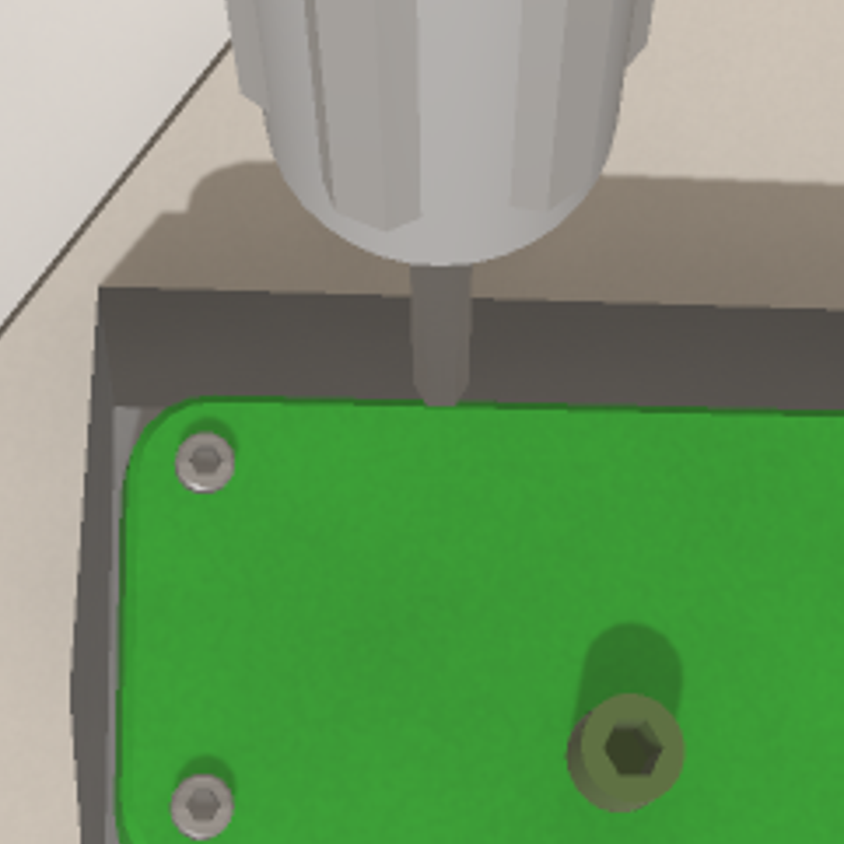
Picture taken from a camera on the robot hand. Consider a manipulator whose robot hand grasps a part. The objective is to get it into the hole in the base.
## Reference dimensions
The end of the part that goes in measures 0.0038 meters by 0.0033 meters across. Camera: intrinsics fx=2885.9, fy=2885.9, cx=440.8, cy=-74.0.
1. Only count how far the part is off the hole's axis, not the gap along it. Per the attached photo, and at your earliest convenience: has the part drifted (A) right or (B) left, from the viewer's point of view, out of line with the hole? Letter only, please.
B

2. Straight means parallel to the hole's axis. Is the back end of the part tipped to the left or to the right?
left

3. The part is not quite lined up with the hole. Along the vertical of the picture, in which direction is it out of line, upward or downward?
Upward

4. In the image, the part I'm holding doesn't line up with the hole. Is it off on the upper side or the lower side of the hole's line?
upper

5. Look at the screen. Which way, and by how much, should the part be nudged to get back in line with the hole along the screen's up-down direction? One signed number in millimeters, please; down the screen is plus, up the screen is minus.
+22.2 mm
